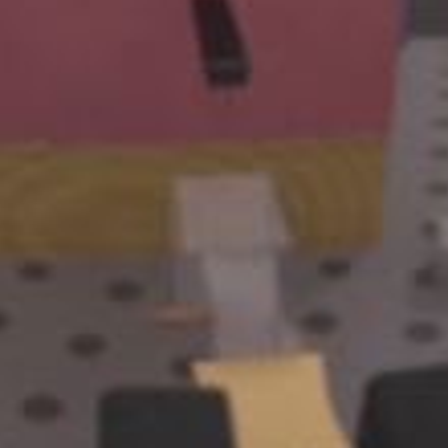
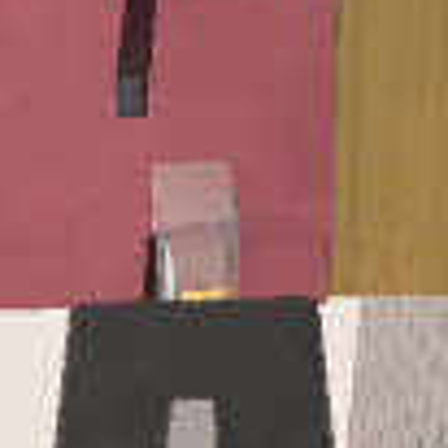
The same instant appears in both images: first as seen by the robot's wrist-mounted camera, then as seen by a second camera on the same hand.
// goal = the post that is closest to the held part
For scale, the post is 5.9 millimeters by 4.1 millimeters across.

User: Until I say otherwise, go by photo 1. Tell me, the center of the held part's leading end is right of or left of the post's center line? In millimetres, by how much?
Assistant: left, 4.9 mm

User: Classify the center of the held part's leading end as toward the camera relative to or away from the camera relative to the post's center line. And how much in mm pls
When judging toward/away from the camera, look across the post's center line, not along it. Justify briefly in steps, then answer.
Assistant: Photo 1: leading end at (219, 206), post at (229, 75)
Photo 2: leading end at (192, 201), post at (130, 99)
Let g be the gap along the axis, d the offset away from photo 1's camera, and s the offset to the right in photo 1
s ≈ -4.9 mm
In photo 1 it looks 15.5 mm out along the axis: 0.4 g + 0.92 d + 0.04 s = 15.5
In photo 2 it looks 11.4 mm out along the axis: 0.46 g - 0.34 d - 0.82 s = 11.4
Solving: g = 21.7 mm, d = 7.6 mm
So: away, 7.6 mm

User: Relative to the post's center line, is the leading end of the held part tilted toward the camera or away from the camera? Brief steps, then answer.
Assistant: If it were straight, the held part would be seen about 31° from end-on
It's seen about 35° from end-on
Its tail end leans 35 - 31 = 4° away from the camera, so its leading end points toward the camera
So: toward
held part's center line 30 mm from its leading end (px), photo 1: (256, 377)
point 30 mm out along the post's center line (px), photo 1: (257, 178)
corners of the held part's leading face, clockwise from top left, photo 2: (151, 162), (229, 158), (231, 238), (156, 243)
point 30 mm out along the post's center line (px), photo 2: (117, 217)
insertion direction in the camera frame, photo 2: [0.02, -0.66, 0.75]
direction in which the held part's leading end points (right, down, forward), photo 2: [-0.05, -0.63, 0.77]
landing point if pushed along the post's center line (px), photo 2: (195, 118)
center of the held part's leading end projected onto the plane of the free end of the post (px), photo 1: (205, 130)
